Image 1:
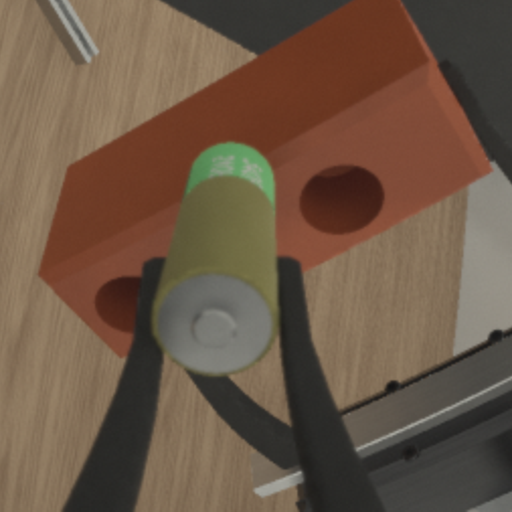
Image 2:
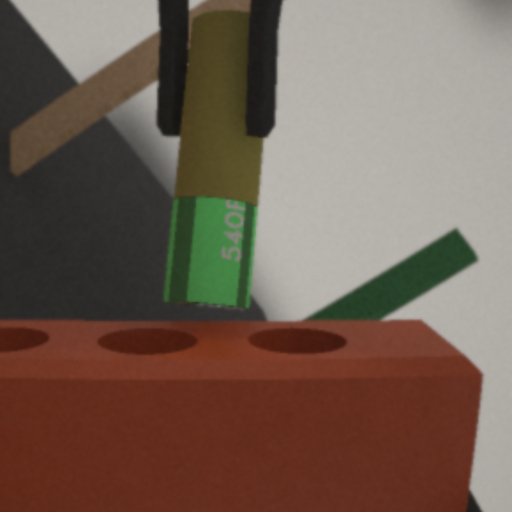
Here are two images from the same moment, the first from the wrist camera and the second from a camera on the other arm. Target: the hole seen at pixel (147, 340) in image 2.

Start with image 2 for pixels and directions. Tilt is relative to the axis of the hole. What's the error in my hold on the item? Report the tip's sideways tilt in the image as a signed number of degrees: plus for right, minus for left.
-6°
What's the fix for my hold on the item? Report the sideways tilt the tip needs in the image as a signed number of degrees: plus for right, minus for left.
6°
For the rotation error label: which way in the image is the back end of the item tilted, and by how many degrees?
Right, 6°
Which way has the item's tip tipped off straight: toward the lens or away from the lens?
Toward the lens, by 14°.
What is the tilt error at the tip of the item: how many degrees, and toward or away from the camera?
14° toward the camera
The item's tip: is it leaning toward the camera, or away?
toward
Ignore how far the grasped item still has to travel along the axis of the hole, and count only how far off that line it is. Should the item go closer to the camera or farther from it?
Closer
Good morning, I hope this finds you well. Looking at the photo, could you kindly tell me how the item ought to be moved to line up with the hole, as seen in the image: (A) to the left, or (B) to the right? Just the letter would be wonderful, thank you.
A
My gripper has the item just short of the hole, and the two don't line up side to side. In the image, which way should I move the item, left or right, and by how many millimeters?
Left, 9 mm
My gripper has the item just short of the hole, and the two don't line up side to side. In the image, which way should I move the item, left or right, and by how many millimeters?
Left, 9 mm
